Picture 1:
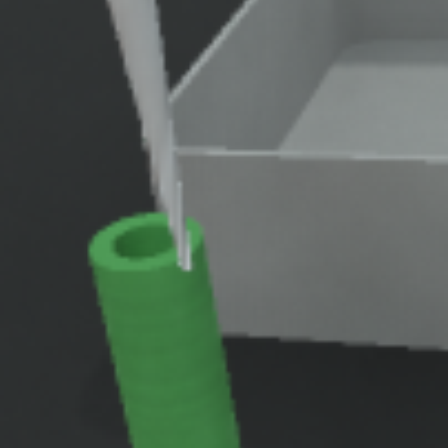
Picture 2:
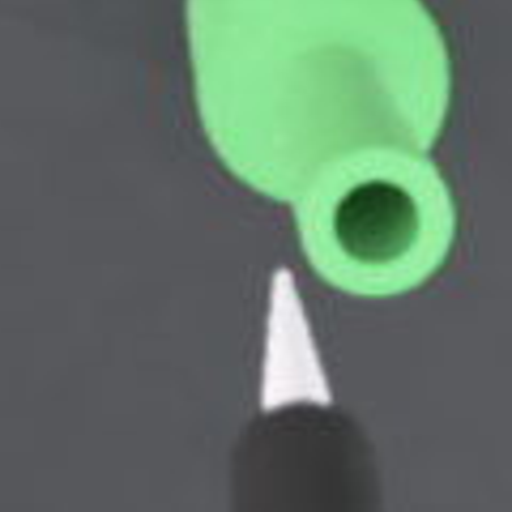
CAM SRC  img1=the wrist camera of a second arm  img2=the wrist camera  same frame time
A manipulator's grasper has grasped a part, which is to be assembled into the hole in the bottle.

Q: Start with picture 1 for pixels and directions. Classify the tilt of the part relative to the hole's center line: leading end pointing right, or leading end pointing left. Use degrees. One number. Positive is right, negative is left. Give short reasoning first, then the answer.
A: Leading end at x=186, y=267
30 mm back along its center line: x=139, y=36
If it were straight, that would be at x=143, y=32
The difference has a component of 4.9 px left
At about 9.26 px/mm, that's 4.9 / 9.26 = 0.5 mm
Its rear end leans asin(0.5 / 30) = 1° that way, so its leading end points right
=> 1
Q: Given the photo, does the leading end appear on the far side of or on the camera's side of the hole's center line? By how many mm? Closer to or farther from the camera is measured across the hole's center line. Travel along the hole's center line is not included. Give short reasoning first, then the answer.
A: Picture 1: leading end at x=186, y=267, hole at x=145, y=241
Picture 2: leading end at x=282, y=277, hole at x=376, y=222
Let g be the gap along the axis, d the offset away from picture 1's camera, and s the offset to the right in picture 1
s ≈ 4.3 mm
In picture 1 it looks -4.0 mm out along the axis: 0.88 g + 0.48 d - 0.01 s = -4.0
In picture 2 it looks -10.2 mm across the axis (right is positive): 0.96 d - 0.27 s = -10.2
Solving: g = 0.6 mm, d = -9.4 mm
=> 9.4 mm to the camera's side
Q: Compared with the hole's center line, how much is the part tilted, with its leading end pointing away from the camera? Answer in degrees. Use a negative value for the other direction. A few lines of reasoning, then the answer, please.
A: If it were straight, the part would be seen about 60° from end-on
It's seen about 58° from end-on
Its rear end leans 60 - 58 = 2° towards the camera, so its leading end points away from the camera
=> 2
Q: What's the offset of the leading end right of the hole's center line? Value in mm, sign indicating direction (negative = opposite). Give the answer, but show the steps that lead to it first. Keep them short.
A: Leading end at x=186, y=267, hole at x=145, y=241
Gap along the axis ≈ 0.6 mm
Pushed straight in, it lands at x=187, y=271
Its miss has a component of 35.2 px right
Scale that way ≈ 8.23 px/mm
Offset = 35.2 / 8.23 = 4.3 mm
=> 4.3
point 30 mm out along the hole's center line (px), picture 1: x=100, y=14
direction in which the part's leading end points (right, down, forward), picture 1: [0.13, 0.82, 0.56]
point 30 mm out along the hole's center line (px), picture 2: x=415, y=322
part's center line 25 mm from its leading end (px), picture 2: x=291, y=361
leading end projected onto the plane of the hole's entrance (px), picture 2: x=282, y=276
